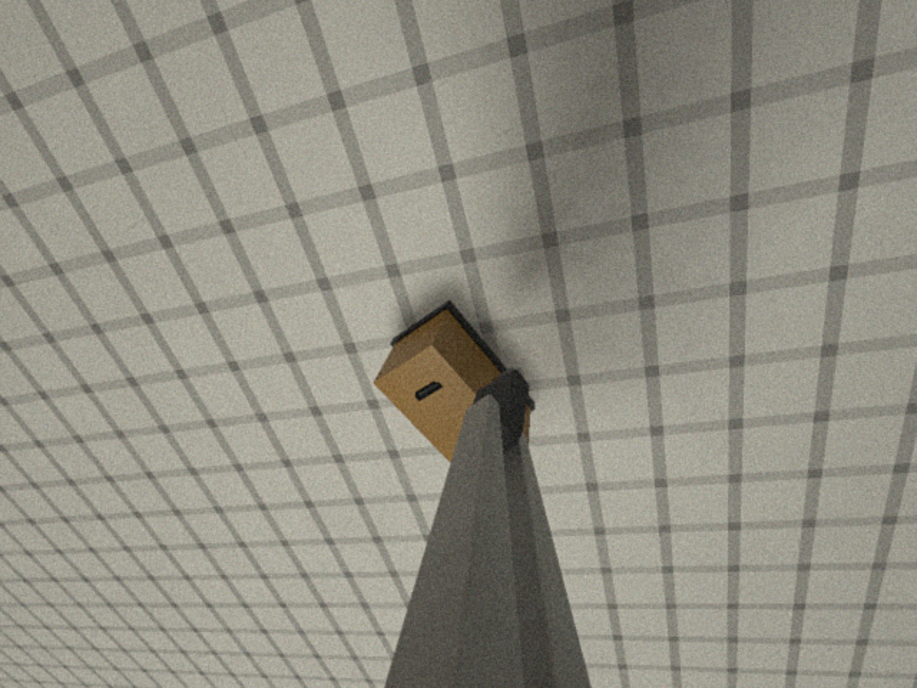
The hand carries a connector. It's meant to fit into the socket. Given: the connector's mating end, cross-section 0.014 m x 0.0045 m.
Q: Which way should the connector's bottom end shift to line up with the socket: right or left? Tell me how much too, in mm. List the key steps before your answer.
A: Leading end at (506, 376), socket at (427, 390)
Gap along the axis ≈ 11.4 mm
Pushed straight in, it lands at (508, 361)
Its miss has a component of 70.3 px right
Scale that way ≈ 2.42 px/mm
Offset = 70.3 / 2.42 = 29.0 mm
Answer: 29.0 mm left
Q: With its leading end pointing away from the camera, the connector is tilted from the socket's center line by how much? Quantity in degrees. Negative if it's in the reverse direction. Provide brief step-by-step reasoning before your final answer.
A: If it were straight, the connector would be seen about 34° from end-on
It's seen about 30° from end-on
Its rear end leans 34 - 30 = 4° toward the camera, so its leading end points away from the camera
Answer: 4
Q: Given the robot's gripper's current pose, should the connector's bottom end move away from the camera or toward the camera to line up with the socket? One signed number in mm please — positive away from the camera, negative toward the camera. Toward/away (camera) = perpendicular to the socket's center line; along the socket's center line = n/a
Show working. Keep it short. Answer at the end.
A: Leading end at (506, 376), socket at (427, 390)
Gap along the axis ≈ 11.4 mm
Pushed straight in, it lands at (508, 361)
Its miss has a component of 49.2 px toward the camera
Scale that way ≈ 1.99 px/mm
Offset = 49.2 / 1.99 = 24.7 mm
Answer: 24.7
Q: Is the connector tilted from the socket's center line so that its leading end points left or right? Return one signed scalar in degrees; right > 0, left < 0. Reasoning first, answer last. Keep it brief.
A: Leading end at (506, 376)
10 mm back along its center line: (502, 390)
If it were straight, that would be at (503, 392)
The difference has a component of 1.8 px left
At about 2.78 px/mm, that's 1.8 / 2.78 = 0.6 mm
Its rear end leans asin(0.6 / 10) = 3° that way, so its leading end points right
Answer: 3
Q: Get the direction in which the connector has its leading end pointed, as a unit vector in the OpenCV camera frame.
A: [0.21, -0.42, 0.88]
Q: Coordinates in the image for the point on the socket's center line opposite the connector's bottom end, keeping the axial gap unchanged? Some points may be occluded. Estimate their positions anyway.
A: (421, 406)
